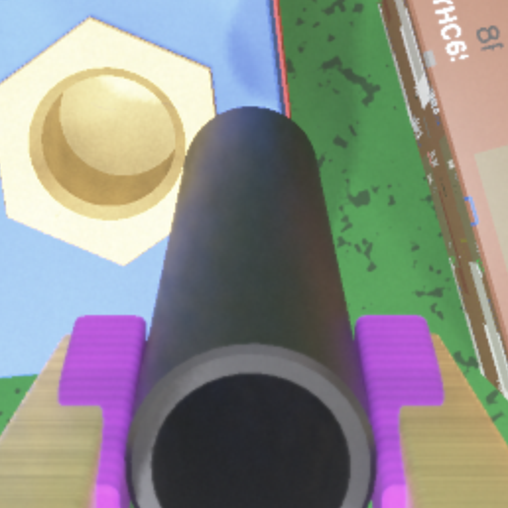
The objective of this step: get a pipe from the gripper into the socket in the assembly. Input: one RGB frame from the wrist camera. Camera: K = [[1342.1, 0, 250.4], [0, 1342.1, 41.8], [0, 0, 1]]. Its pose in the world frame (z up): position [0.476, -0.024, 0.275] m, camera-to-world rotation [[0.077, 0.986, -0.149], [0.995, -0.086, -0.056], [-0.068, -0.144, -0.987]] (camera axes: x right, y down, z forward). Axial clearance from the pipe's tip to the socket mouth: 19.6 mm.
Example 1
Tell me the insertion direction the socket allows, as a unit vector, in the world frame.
[-0.33, -0.01, -0.94]
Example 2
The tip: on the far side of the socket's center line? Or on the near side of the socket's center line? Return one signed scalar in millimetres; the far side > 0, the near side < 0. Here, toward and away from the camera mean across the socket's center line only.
-9
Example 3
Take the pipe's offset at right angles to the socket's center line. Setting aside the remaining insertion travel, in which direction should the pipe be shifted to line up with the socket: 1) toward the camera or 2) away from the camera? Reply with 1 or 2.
2
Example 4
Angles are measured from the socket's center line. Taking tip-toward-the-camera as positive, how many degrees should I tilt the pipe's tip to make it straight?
3 degrees
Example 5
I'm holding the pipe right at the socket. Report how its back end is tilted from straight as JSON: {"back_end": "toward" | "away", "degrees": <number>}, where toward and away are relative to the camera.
{"back_end": "toward", "degrees": 3}
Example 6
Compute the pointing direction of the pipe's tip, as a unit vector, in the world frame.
[-0.29, -0.04, -0.95]
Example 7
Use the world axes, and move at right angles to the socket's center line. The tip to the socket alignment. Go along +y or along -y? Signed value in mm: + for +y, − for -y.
-26
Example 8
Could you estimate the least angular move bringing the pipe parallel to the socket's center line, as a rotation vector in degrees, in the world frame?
[2, 2, -1]
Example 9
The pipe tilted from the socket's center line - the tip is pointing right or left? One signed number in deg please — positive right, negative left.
-1
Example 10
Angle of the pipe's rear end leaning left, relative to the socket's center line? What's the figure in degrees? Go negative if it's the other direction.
-1
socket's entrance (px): [106, 144]
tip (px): [250, 172]
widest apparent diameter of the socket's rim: 136 px
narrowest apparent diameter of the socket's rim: 129 px
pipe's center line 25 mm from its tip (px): [250, 214]
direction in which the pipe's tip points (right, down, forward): [0.00, -0.15, 0.99]
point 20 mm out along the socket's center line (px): [90, 177]
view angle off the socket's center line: 17°
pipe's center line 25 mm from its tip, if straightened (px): [245, 221]
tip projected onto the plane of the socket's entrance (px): [254, 140]
